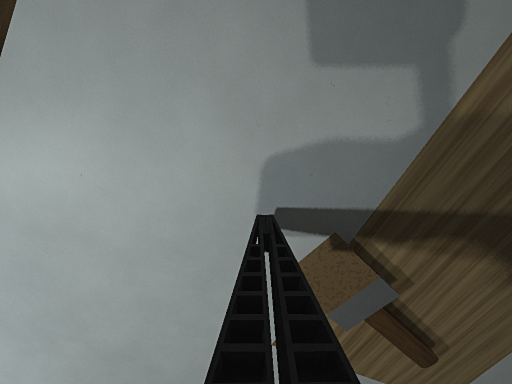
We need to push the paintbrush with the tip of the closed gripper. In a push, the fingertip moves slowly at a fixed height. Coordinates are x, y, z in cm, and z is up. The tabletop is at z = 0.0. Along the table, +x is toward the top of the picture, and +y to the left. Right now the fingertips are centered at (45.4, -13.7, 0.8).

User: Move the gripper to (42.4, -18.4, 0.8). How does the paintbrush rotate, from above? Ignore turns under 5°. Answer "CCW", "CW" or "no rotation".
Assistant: no rotation

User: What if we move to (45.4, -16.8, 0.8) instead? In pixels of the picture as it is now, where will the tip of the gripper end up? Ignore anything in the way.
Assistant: (309, 223)

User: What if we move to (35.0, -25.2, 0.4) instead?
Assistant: (391, 324)

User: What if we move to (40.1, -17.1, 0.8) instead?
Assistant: (307, 284)
